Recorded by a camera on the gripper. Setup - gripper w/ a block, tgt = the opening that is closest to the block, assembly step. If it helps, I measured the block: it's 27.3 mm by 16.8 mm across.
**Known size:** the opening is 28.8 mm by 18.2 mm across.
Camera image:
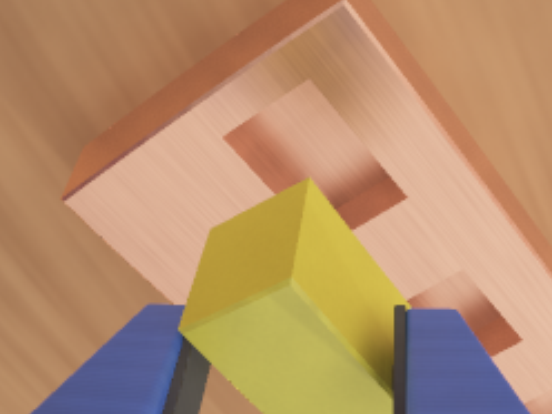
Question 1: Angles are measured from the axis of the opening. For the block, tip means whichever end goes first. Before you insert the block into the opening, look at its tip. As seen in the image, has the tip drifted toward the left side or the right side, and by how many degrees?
The right side, 5.2 degrees
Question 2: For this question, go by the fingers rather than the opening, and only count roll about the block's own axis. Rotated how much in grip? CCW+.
+30.6°
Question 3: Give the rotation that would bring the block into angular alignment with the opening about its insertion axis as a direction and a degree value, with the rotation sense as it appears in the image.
anticlockwise 2.7 deg
